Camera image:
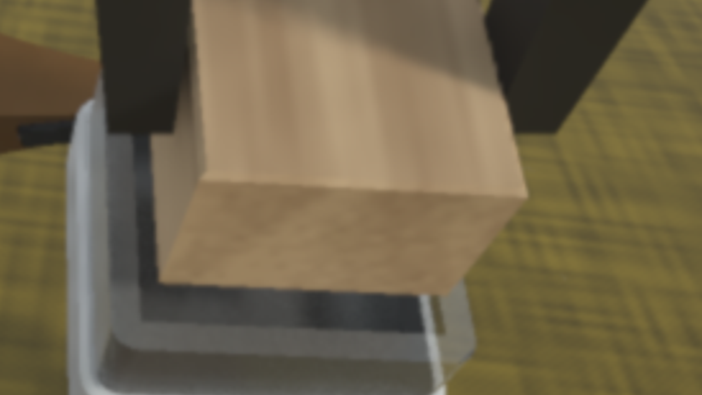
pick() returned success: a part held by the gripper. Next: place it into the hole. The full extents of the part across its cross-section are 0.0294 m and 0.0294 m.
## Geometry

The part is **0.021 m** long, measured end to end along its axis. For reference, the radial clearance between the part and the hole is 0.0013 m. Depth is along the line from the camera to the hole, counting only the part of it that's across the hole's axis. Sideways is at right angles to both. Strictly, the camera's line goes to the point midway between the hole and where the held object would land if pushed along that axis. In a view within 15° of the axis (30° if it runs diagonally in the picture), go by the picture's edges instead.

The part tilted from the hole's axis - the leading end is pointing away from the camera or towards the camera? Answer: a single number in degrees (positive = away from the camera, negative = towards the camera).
0
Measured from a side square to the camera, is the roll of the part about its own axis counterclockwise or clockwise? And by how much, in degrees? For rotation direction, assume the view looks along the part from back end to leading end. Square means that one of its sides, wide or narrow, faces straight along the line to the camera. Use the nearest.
Counterclockwise, 28°
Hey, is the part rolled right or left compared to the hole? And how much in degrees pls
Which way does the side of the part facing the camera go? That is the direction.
0°
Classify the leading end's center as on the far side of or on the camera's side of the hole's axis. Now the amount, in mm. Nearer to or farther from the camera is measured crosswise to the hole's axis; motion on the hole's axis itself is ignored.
Far side, 0.5 mm
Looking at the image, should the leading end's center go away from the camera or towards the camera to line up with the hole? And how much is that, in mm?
Towards, 0.5 mm
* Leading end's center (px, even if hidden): (287,166)
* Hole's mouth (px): (279,193)
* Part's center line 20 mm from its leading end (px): (342,54)
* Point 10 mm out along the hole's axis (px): (303,143)
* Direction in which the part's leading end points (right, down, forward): [-0.10, 0.55, 0.83]
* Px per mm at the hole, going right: 9.3
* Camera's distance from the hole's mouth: 14.3 cm
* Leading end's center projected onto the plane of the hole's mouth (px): (277,188)
